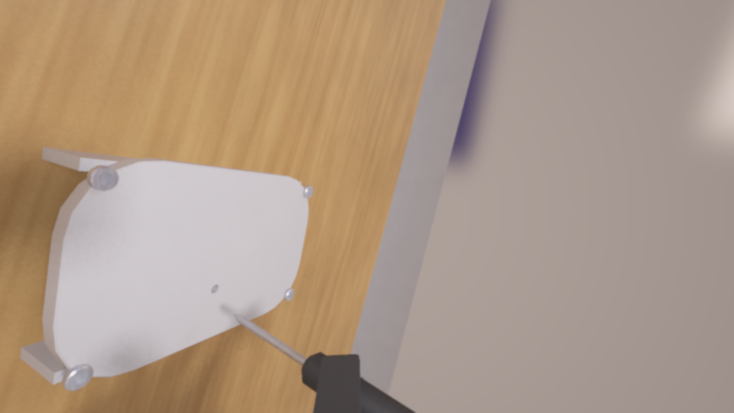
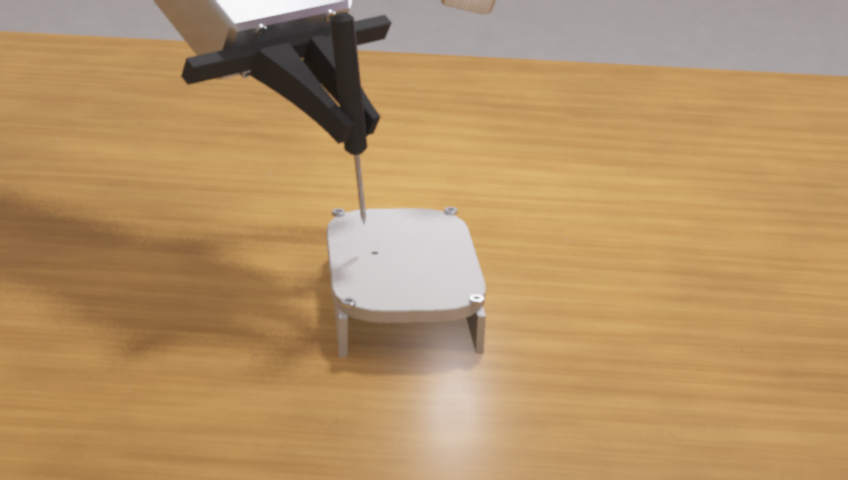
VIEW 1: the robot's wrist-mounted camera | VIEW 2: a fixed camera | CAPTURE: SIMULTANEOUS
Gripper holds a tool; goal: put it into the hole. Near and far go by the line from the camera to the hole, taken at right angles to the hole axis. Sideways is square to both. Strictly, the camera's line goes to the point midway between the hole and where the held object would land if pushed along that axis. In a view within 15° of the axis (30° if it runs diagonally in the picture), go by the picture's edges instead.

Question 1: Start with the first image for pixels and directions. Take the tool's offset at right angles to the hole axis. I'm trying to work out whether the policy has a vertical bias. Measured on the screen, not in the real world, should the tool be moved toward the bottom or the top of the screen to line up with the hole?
Top

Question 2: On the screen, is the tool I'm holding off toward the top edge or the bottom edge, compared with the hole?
bottom

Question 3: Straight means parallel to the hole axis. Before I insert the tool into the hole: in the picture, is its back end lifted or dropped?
Dropped
